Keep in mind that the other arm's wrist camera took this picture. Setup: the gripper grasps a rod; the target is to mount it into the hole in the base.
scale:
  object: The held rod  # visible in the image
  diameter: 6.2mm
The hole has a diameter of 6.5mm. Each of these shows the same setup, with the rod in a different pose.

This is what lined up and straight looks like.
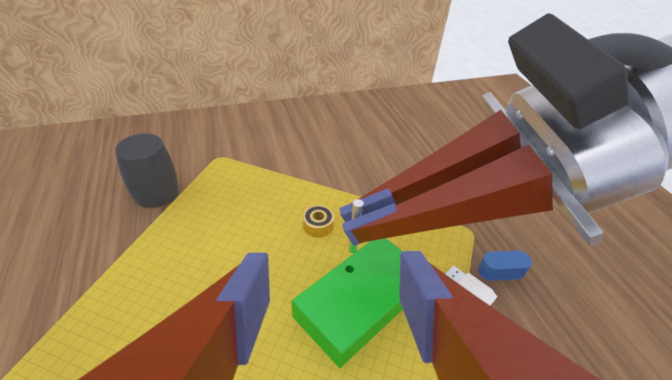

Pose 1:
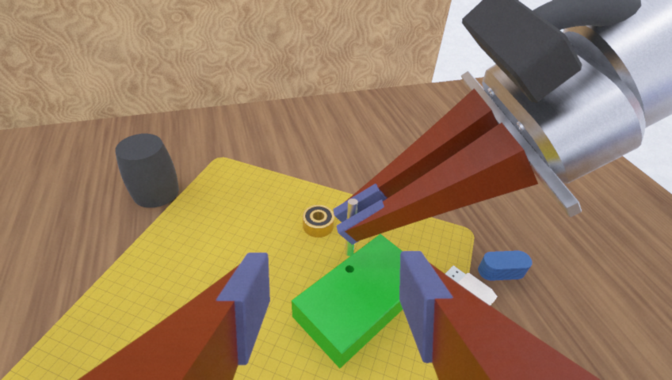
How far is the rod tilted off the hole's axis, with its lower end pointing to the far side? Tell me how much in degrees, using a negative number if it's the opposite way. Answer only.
-8

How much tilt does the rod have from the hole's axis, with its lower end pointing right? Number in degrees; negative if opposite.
2

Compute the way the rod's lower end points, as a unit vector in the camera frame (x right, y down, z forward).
[-0.03, 0.80, 0.60]

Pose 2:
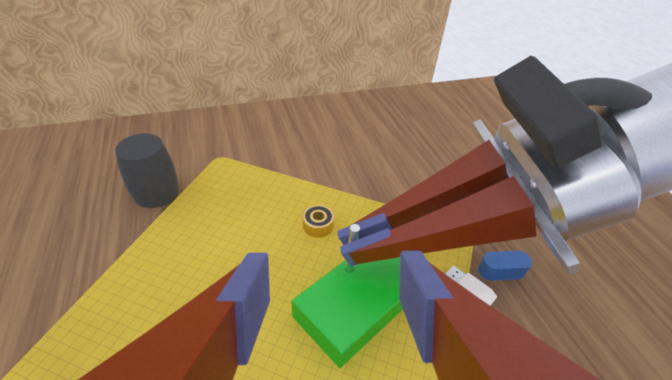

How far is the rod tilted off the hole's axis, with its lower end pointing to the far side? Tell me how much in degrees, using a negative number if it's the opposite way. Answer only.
0

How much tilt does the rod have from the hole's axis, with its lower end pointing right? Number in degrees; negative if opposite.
0

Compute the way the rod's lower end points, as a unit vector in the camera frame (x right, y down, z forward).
[-0.05, 0.71, 0.70]

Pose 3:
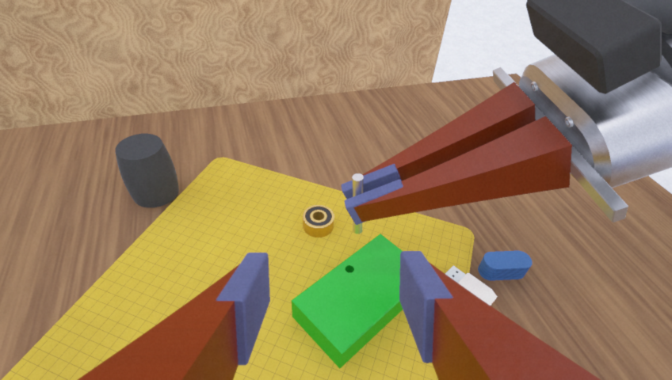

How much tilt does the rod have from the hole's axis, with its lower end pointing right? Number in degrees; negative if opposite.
5

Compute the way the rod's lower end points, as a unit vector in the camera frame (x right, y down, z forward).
[0.03, 0.72, 0.70]

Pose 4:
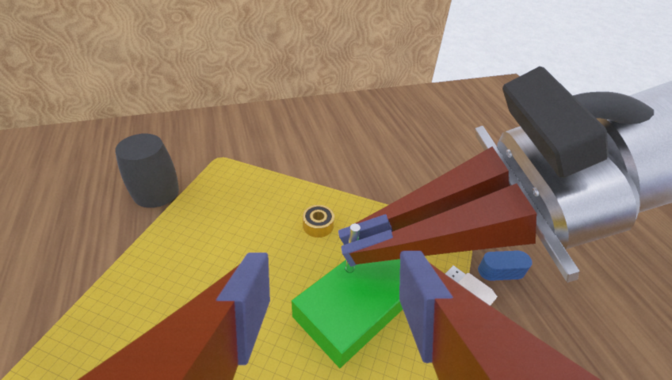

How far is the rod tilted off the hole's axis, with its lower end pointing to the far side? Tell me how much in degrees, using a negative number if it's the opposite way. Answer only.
0

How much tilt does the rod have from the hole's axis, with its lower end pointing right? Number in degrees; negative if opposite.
0

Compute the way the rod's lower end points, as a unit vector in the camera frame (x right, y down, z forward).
[-0.05, 0.71, 0.70]

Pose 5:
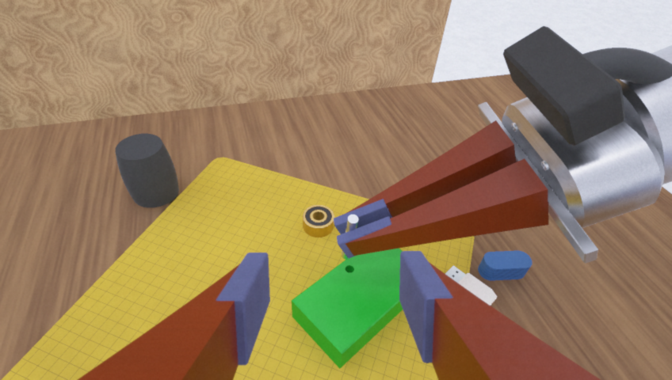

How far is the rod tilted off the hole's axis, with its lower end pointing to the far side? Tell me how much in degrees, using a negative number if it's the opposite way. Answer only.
9

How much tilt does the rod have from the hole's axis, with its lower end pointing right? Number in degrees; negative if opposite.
-2

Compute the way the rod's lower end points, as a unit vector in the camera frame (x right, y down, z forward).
[-0.07, 0.60, 0.80]
